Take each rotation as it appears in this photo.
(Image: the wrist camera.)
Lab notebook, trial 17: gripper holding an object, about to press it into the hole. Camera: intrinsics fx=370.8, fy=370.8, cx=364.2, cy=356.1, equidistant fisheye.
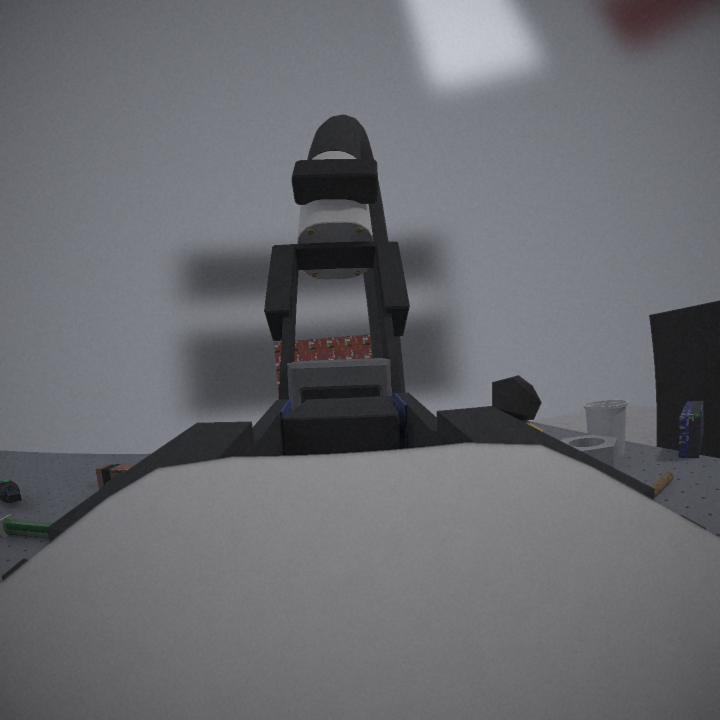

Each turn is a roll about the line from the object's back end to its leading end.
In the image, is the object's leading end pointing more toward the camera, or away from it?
Away
